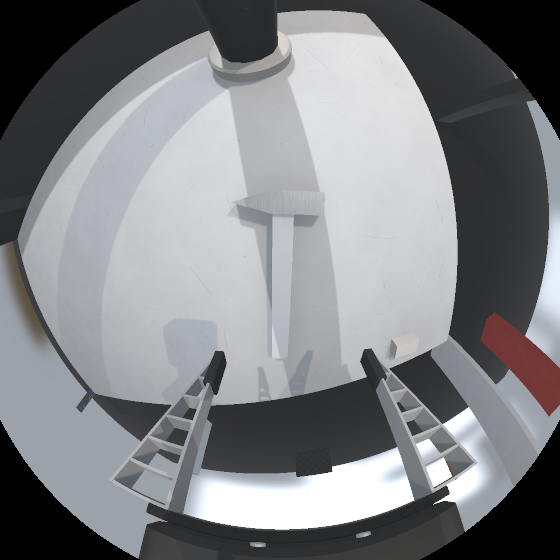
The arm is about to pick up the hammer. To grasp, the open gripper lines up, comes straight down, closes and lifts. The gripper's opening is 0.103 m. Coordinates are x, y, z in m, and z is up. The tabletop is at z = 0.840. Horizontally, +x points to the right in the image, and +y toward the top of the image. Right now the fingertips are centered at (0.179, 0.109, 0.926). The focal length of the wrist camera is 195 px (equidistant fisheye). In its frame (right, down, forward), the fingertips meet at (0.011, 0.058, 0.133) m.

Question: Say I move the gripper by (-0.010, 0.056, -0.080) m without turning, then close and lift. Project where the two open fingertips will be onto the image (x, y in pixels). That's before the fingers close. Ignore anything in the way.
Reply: (229, 256) and (333, 256)

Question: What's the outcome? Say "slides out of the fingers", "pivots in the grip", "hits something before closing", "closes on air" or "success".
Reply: success

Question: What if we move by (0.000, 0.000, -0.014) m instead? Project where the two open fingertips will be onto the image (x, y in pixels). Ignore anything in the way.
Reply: (229, 345) and (356, 344)

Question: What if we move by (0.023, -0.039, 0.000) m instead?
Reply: (259, 390) and (373, 383)
